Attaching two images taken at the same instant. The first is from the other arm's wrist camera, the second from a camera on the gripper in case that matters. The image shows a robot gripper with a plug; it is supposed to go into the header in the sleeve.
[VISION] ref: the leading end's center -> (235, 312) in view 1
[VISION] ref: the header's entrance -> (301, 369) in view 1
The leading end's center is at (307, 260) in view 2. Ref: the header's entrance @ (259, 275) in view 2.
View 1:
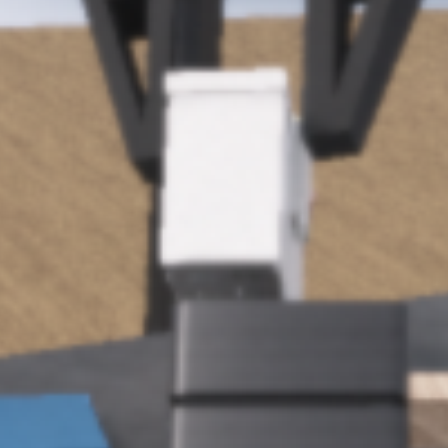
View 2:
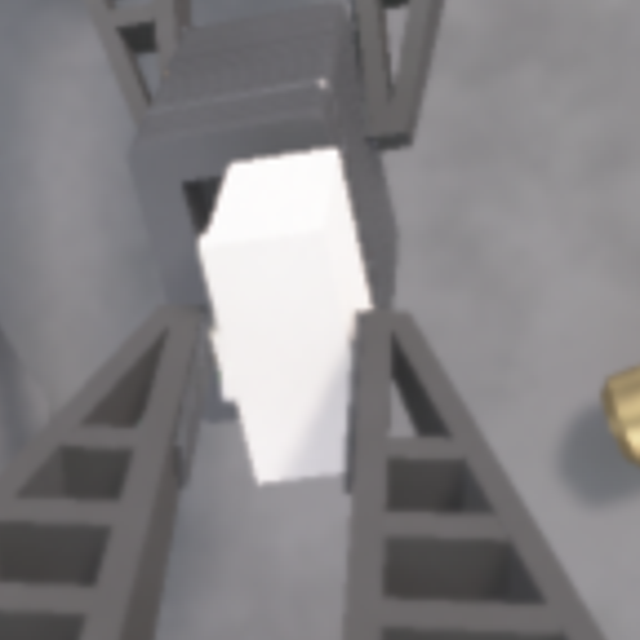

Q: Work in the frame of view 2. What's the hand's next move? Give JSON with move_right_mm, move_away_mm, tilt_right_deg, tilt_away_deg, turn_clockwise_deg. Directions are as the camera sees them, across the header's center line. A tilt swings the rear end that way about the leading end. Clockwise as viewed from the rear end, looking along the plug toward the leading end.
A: {"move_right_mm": -4.6, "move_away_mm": 5.6, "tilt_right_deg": 0, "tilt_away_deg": 0, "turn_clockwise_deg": -1}
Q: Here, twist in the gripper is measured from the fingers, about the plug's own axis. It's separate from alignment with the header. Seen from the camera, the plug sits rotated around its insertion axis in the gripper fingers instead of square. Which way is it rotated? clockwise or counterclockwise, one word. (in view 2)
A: counterclockwise
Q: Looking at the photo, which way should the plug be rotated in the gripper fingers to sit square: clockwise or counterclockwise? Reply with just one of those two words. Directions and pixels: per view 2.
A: clockwise
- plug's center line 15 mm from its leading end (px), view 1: (240, 176)
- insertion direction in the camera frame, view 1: [-0.02, 0.94, -0.34]
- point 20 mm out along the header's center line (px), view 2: (235, 373)
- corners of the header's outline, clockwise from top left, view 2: (180, 182), (285, 164), (335, 365), (234, 380)
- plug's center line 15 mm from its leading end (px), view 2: (294, 334)
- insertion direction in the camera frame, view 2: [0.10, -0.34, 0.93]
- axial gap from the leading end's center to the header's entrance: 4.9 mm
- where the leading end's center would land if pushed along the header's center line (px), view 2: (311, 239)
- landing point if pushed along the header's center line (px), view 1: (233, 357)
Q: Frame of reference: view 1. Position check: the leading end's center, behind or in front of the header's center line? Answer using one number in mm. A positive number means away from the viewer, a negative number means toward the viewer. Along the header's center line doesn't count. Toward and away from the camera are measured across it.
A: -2.6
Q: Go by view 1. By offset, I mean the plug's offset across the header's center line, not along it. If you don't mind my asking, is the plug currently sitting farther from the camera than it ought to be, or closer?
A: closer
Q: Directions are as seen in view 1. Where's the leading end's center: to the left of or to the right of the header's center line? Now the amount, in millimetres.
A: left, 6.8 mm
